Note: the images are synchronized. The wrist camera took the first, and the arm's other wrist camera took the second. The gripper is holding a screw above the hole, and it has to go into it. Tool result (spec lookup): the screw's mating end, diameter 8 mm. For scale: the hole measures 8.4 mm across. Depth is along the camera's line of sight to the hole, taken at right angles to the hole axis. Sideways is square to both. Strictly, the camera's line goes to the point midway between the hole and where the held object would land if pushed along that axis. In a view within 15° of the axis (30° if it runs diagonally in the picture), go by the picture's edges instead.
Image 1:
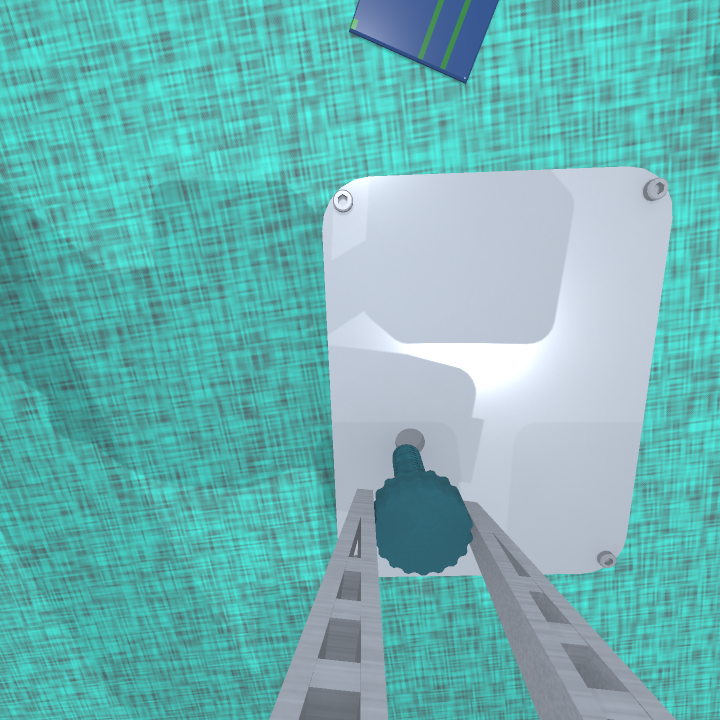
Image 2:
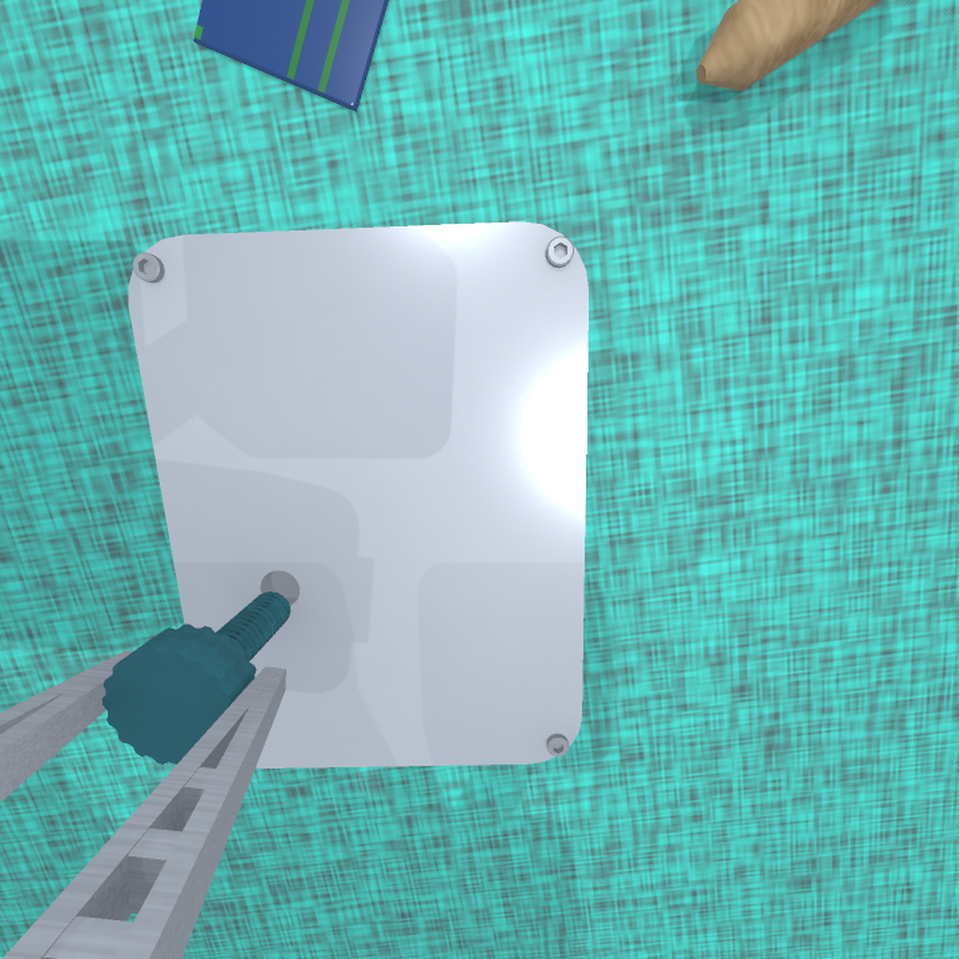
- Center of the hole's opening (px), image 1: (410, 442)
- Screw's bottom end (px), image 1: (406, 456)
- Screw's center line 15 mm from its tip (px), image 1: (412, 489)
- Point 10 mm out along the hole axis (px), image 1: (415, 460)
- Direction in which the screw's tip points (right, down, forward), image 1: [0.04, -0.20, 0.98]
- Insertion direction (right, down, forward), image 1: [0.01, -0.19, 0.98]
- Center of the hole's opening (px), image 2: (280, 589)
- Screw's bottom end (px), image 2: (273, 608)
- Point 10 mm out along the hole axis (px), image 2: (254, 612)
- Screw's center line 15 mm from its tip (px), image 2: (228, 651)
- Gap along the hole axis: 1.3 mm
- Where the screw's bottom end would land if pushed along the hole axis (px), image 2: (276, 604)
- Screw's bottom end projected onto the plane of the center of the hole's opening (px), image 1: (405, 454)
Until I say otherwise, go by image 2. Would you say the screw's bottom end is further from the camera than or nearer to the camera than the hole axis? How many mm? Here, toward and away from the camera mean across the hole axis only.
3.3 mm further
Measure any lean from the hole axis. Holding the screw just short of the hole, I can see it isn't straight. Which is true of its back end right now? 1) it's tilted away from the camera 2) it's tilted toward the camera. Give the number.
1
